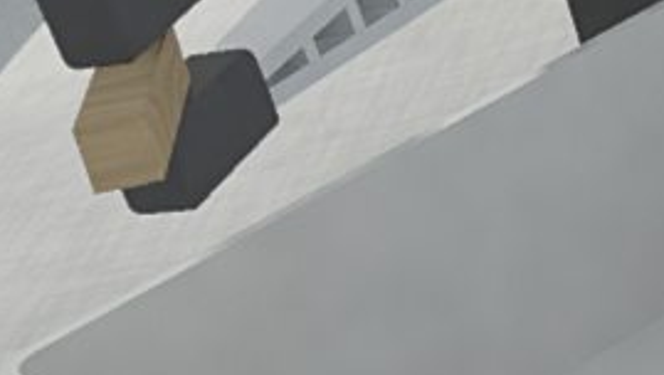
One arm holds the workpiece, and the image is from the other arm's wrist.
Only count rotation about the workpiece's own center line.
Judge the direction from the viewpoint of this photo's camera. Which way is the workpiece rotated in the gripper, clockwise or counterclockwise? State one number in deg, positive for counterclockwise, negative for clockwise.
-5
